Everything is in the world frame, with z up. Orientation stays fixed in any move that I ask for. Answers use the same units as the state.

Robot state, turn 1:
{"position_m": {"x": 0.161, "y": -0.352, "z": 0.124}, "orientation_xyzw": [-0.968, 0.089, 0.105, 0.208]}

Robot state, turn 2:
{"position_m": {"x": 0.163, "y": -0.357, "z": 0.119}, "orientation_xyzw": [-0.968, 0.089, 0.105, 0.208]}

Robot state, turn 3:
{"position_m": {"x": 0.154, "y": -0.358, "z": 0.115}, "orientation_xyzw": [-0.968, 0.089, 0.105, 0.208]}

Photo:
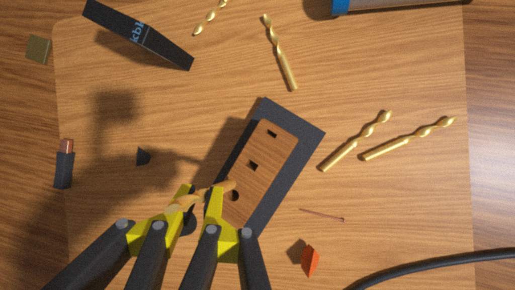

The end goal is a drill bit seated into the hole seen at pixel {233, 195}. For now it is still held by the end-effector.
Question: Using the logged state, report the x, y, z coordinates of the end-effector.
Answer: {"x": 0.154, "y": -0.358, "z": 0.115}
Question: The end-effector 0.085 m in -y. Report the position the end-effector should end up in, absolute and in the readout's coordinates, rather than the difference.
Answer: {"x": 0.154, "y": -0.443, "z": 0.115}
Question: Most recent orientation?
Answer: [-0.968, 0.089, 0.105, 0.208]
